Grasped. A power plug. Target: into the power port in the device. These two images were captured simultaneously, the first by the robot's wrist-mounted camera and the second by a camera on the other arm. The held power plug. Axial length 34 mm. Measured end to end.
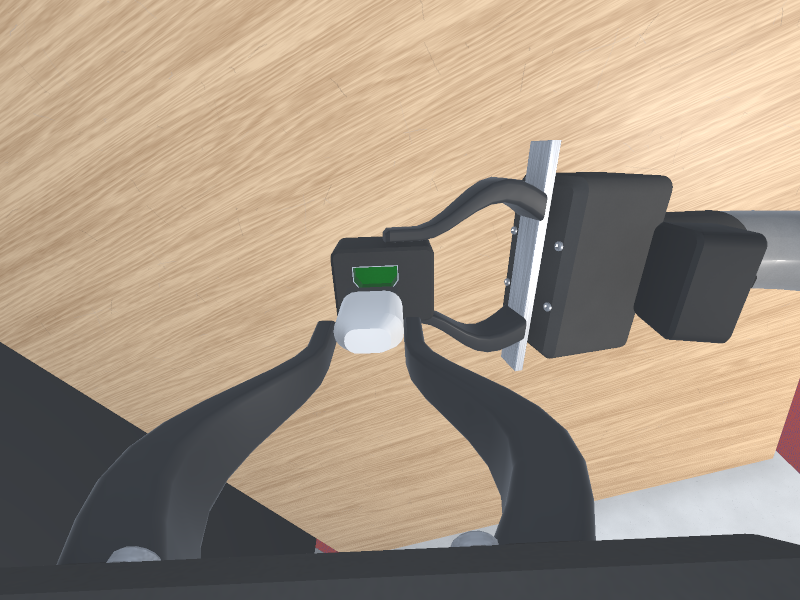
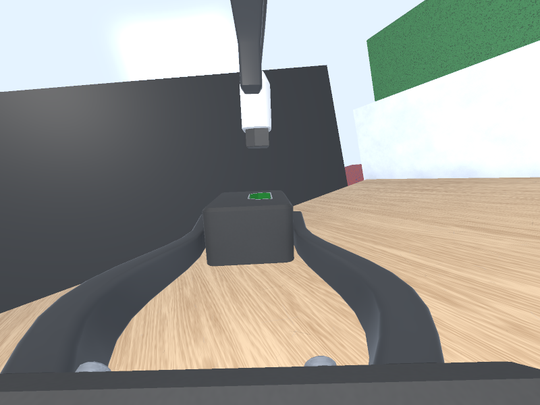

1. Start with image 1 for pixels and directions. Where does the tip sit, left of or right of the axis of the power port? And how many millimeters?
0.0 mm
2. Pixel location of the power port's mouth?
(375, 278)
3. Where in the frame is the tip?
(373, 299)
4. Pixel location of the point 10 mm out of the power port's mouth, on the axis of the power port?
(374, 285)
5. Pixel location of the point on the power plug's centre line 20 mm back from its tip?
(370, 320)
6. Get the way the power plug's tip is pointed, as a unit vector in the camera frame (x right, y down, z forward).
[-0.02, -0.40, 0.92]
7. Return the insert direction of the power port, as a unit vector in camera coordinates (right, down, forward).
[-0.02, -0.40, 0.92]
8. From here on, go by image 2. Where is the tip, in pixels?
(257, 147)
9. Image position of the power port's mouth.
(260, 195)
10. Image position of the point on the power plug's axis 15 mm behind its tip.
(256, 117)
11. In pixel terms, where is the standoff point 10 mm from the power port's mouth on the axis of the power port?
(259, 177)
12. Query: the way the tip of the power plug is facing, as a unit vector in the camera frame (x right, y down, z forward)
[0.04, 0.98, 0.19]
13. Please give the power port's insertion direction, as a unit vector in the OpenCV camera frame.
[0.04, 0.98, 0.19]
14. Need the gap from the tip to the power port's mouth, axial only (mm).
25.4
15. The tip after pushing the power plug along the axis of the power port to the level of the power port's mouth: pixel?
(260, 195)
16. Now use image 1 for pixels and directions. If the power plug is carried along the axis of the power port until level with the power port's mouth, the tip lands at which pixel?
(375, 278)
